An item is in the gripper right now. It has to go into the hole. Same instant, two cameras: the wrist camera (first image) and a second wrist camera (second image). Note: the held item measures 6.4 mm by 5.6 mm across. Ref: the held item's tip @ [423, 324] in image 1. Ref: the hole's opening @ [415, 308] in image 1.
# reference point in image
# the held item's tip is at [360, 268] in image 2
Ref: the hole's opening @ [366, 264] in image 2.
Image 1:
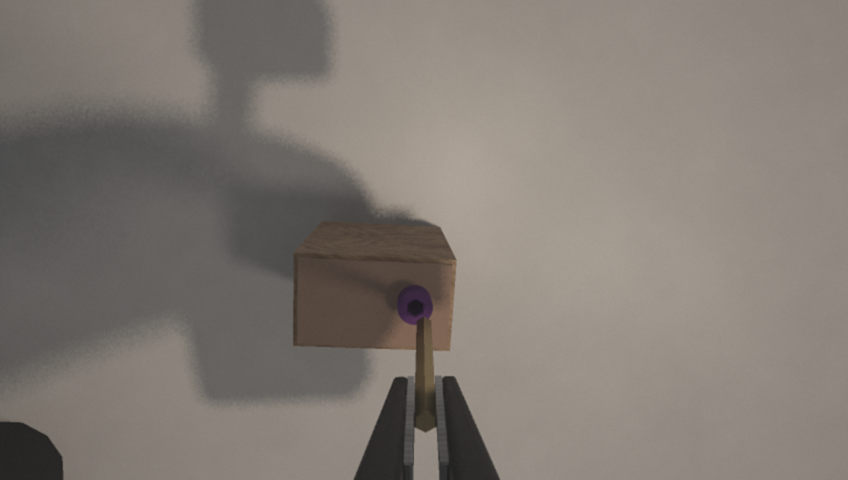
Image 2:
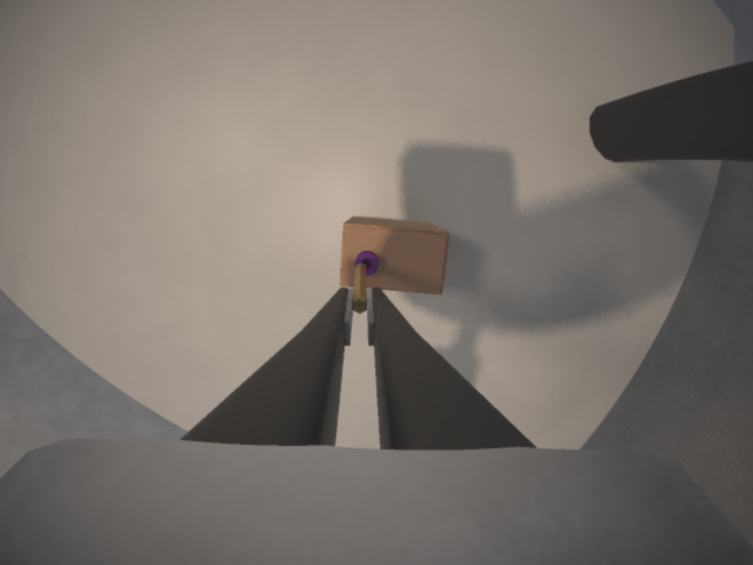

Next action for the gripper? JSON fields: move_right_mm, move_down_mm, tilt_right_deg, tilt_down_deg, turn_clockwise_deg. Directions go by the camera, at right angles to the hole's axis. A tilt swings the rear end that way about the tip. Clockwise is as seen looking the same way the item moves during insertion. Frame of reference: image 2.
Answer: {"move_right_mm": 2.7, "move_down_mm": 1.0, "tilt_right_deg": -3, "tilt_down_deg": 0, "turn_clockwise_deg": 4}
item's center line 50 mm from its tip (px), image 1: [424, 387]
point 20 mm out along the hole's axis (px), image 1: [417, 325]
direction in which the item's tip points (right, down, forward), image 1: [-0.01, -0.20, 0.98]
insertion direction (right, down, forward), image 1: [-0.06, -0.20, 0.98]
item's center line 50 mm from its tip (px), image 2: [360, 292]
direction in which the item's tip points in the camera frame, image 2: [0.00, -0.26, 0.97]
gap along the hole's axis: 16 mm
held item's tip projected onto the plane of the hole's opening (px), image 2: [362, 262]
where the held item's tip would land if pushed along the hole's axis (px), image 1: [421, 310]
